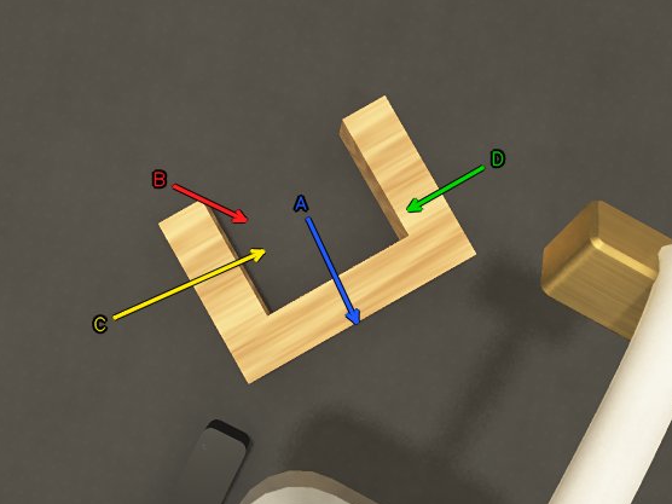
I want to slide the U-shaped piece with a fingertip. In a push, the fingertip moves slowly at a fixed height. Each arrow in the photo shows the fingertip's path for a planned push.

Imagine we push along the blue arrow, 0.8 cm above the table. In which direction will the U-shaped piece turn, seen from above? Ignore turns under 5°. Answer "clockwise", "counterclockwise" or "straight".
straight

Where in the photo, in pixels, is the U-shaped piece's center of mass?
(326, 258)

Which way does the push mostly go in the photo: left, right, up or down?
down

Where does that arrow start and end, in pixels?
From (308, 218) to (356, 321)
